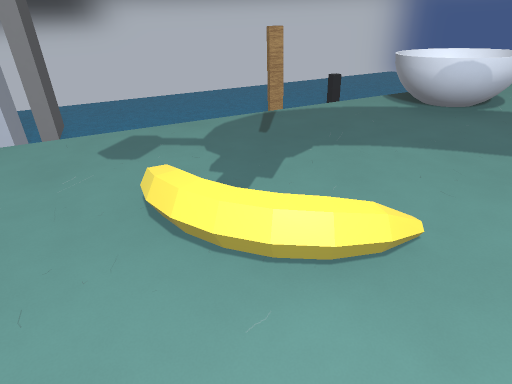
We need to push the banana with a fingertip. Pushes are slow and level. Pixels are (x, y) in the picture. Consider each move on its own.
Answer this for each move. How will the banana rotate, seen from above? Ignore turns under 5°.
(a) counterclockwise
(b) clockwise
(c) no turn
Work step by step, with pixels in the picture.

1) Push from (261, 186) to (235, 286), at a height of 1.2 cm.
Center of mass: (239, 209)
Looking along the push, its line passes 0.8 cm left of the center of mass.
Pushing on the left turns it clockwise.
Answer: b

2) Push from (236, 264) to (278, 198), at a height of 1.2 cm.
Center of mass: (239, 209)
Looking along the push, its line passes 1.5 cm right of the center of mass.
Pushing on the right turns it counterclockwise.
Answer: a

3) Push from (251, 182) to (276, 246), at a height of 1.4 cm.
Center of mass: (239, 209)
Looking along the push, its line passes 1.1 cm left of the center of mass.
Pushing on the left turns it clockwise.
Answer: b
